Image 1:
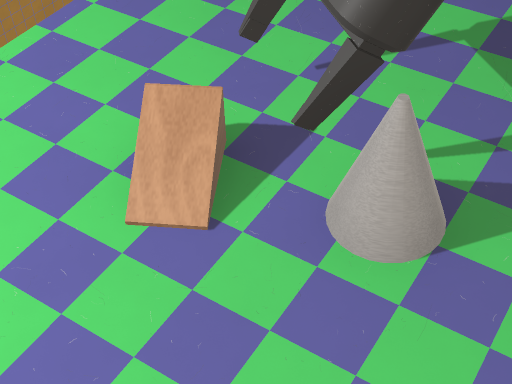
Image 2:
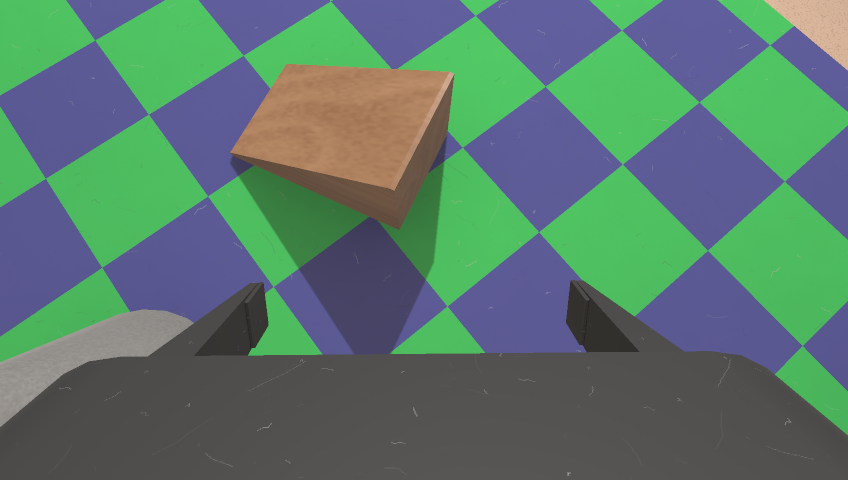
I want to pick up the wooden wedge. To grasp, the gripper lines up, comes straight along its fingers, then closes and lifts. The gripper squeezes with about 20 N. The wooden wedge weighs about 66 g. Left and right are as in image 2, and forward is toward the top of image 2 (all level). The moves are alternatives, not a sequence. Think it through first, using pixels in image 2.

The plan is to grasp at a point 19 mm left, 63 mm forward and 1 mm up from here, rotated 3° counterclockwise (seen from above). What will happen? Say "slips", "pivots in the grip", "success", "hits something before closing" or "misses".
Open fingertips: (230, 142) and (504, 128)
Their height above the table: 38 mm
Way in: clear.
The fingers overlap it by 15 mm from their tips.
They meet a corner or a slope.
That's too steep for friction to hold.
Answer: slips

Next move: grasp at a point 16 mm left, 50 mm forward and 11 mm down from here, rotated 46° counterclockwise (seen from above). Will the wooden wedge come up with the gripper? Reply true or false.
Open fingertips: (279, 273) and (465, 97)
Their height above the table: 26 mm
Way in: clear.
The fingers overlap it by 24 mm from their tips.
Width at the pads: 53 mm
Once gripped, the pads press on it about 5° from head-on.
Weight: about 66 g
Center of mass: (360, 138)
The pads can hold that.
Answer: true

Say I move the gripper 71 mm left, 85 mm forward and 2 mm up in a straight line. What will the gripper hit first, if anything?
Path of the gripper's tip: (417, 302) to (235, 81)
Height above the table: 37 mm to 39 mm
After 75 mm, a finger hits the wooden wedge at (428, 125).
Answer: The wooden wedge
